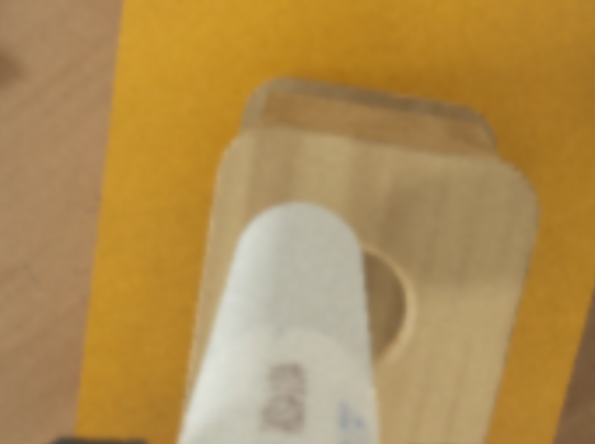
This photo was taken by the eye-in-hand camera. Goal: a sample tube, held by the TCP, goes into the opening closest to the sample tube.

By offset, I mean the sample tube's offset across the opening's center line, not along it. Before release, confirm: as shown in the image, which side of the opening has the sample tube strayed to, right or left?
Left

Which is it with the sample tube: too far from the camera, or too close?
Too close to the camera, 8 mm.
